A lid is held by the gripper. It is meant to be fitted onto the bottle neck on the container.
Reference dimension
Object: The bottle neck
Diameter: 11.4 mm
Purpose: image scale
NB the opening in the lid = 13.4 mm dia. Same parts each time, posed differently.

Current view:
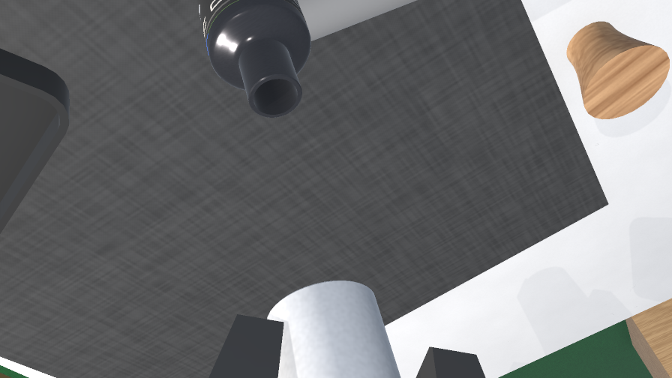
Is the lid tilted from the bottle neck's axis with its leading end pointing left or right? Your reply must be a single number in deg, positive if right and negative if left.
1

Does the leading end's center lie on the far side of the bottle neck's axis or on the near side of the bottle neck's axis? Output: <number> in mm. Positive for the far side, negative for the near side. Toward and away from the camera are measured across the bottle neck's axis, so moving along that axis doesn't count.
-1.1

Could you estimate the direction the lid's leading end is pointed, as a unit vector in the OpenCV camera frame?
[-0.24, -0.75, 0.61]

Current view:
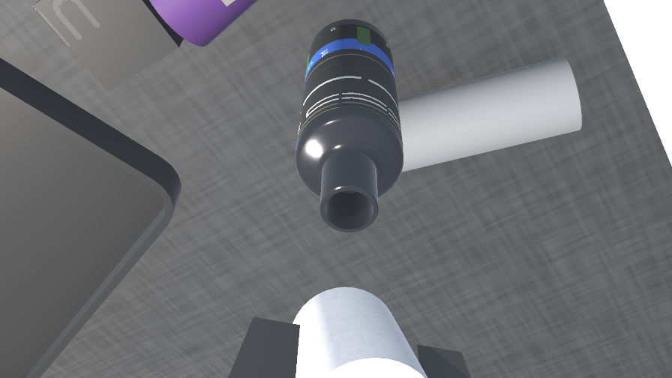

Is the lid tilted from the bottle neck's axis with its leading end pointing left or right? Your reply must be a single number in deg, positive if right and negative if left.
-7

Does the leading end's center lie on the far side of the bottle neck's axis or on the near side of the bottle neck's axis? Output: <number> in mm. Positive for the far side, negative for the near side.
2.5

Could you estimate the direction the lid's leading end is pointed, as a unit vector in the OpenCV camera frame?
[-0.10, -0.14, 0.98]

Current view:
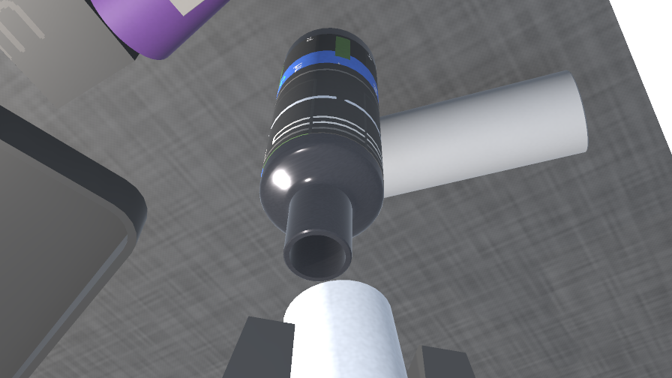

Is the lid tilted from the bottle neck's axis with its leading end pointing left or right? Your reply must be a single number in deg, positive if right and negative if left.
-7

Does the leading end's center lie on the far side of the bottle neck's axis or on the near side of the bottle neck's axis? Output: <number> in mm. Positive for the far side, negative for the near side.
4.1

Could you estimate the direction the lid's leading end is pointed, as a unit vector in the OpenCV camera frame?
[-0.10, -0.54, 0.83]

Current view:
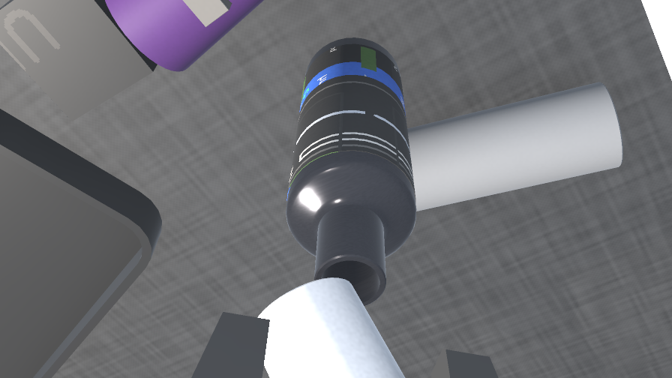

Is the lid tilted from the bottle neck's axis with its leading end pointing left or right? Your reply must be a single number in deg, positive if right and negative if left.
-29

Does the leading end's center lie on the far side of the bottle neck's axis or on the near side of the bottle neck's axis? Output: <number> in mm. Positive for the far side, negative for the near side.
1.9

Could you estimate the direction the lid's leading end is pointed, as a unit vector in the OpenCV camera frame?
[-0.45, -0.73, 0.52]

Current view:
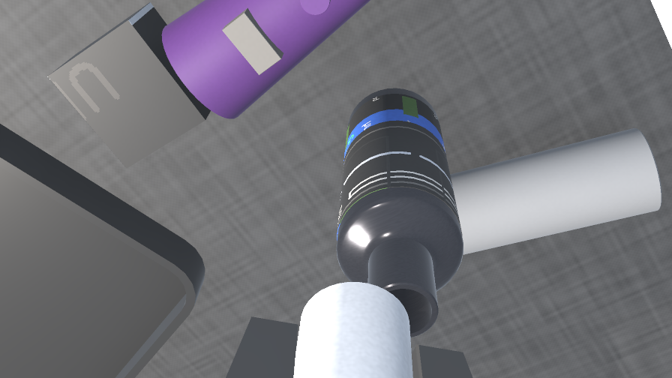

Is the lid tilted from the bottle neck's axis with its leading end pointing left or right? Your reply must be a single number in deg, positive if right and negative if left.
0

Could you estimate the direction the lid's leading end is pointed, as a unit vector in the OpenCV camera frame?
[0.05, -0.48, 0.87]

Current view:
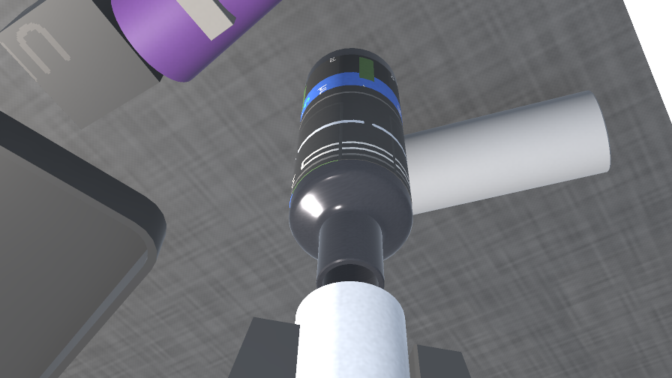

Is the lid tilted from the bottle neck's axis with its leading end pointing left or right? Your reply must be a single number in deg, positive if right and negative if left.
0

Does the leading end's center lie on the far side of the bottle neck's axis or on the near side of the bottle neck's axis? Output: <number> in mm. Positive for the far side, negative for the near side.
0.0

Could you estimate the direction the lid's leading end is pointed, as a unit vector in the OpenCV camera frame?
[0.02, -0.57, 0.82]

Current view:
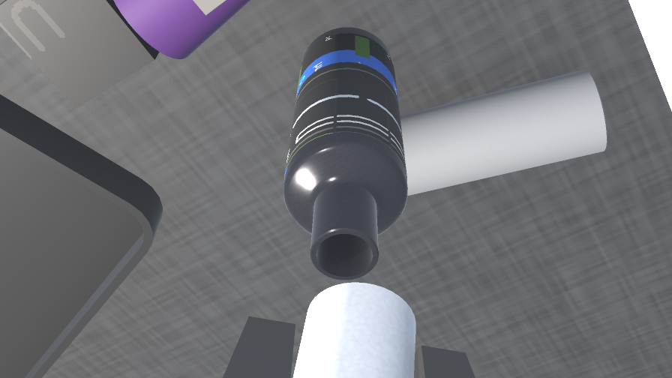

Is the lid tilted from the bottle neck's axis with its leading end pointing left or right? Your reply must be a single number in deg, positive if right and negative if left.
6

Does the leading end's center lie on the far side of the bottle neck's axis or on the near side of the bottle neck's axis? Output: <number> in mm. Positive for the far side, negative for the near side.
4.5

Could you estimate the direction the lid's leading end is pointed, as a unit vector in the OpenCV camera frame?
[0.13, -0.58, 0.81]

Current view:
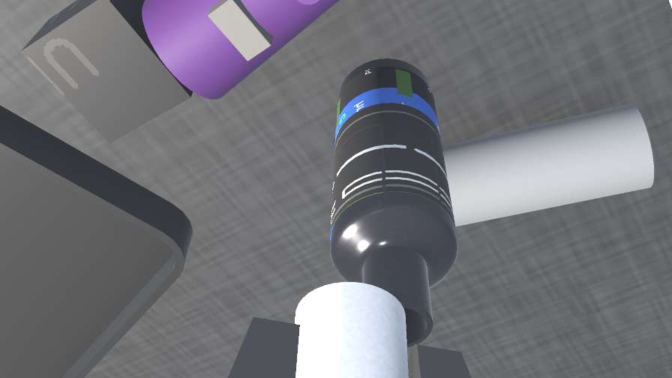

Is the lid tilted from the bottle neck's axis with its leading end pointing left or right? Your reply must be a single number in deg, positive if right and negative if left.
1

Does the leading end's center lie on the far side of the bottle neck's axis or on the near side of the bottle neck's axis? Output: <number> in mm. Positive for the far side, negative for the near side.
-5.0

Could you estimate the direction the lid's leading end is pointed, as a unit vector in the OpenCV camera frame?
[0.04, -0.66, 0.75]
